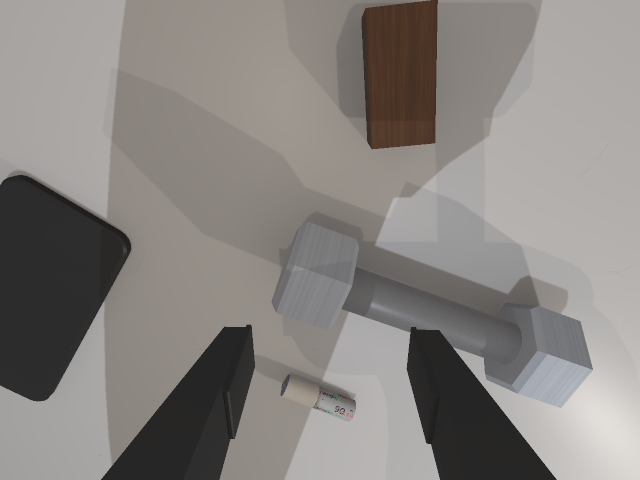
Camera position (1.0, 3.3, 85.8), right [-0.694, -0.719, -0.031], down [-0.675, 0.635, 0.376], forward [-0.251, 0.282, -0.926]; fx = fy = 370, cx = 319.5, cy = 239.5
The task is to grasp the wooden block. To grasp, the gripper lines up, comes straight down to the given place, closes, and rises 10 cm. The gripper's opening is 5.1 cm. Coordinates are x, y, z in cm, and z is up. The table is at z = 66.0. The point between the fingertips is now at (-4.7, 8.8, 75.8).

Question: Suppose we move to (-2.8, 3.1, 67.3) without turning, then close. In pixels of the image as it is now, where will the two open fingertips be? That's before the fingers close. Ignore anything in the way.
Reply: (338, 146) and (444, 146)

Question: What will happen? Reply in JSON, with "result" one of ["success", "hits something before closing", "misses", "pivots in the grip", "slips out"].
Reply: {"result": "success"}

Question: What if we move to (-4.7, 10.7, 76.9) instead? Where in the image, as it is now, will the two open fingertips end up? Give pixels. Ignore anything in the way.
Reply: (207, 399) and (368, 403)

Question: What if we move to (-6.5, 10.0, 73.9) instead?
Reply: (276, 360) and (404, 362)

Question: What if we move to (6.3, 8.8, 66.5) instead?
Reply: (125, 88) and (228, 88)

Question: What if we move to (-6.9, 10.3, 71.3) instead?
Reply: (284, 330) and (393, 331)

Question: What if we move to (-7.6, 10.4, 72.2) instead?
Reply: (294, 353) and (407, 355)

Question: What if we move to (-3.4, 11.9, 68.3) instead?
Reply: (225, 274) and (320, 275)

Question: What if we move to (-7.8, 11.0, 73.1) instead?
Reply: (284, 376) and (402, 378)

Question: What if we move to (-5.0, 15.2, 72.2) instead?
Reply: (184, 375) and (291, 377)
